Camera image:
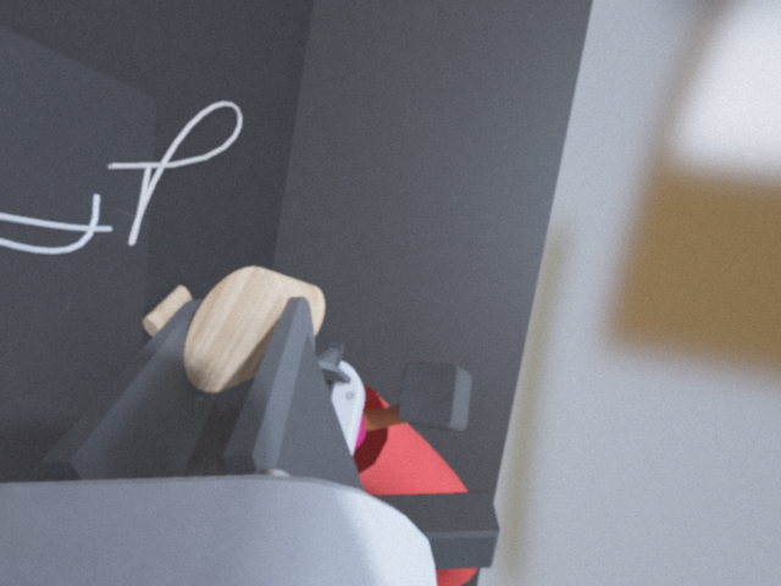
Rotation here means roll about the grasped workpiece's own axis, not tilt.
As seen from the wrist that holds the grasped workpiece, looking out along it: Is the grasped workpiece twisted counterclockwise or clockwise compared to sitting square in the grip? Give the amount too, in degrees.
30 deg clockwise

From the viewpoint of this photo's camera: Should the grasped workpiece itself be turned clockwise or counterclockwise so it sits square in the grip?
Counterclockwise

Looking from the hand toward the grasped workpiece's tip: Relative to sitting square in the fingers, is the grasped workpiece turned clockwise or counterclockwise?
Clockwise

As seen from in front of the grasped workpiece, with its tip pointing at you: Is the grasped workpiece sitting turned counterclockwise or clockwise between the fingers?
Counterclockwise
